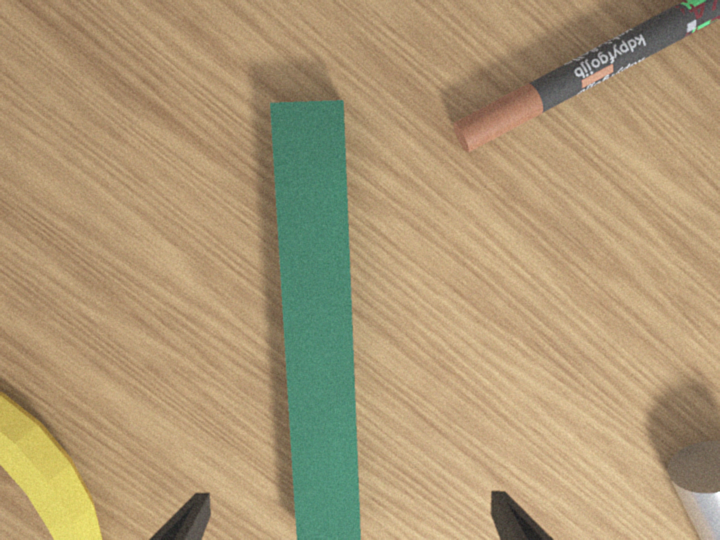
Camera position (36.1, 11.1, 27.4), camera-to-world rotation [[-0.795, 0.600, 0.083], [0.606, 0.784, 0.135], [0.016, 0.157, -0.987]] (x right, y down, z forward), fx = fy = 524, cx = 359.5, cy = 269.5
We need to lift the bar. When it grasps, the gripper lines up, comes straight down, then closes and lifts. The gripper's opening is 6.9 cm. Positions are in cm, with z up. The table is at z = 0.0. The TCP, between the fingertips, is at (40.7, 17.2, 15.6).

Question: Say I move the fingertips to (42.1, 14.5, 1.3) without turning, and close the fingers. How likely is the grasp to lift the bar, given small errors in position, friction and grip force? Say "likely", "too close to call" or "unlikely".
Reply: likely

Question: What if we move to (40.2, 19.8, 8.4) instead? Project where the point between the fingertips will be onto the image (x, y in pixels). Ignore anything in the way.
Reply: (402, 433)

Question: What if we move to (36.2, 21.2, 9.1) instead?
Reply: (513, 408)

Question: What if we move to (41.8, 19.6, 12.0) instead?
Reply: (370, 507)

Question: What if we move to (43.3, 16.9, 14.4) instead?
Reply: (269, 522)

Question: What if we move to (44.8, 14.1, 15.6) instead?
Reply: (142, 505)

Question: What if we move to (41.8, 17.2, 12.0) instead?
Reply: (325, 453)
